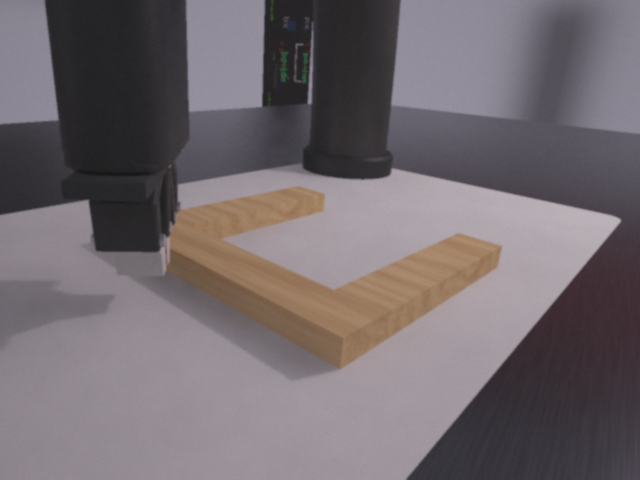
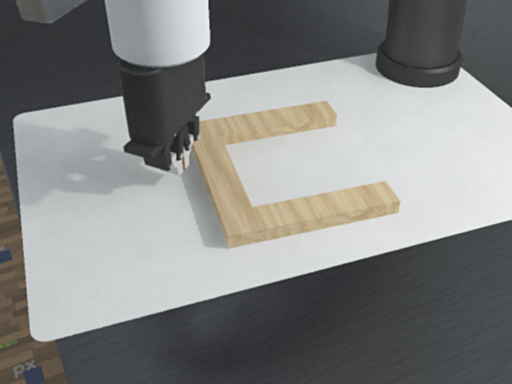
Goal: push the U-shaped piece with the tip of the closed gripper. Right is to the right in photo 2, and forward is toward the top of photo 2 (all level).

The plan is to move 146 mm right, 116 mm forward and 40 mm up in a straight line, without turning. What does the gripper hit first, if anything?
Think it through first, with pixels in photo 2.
Path of the gripper's tip: (174, 167) to (340, 57)
Height above the table: 15 mm to 55 mm
Nothing is in the way.
Answer: Nothing
